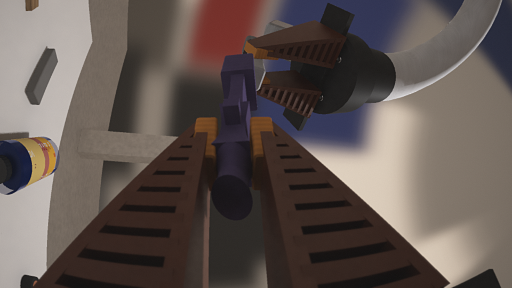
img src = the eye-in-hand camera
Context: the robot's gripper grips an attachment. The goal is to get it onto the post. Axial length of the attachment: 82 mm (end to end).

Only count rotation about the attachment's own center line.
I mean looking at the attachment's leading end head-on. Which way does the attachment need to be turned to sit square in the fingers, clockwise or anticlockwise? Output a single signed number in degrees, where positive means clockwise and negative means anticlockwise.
-7
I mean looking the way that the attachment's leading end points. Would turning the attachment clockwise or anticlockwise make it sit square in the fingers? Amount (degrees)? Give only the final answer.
Clockwise, 7°
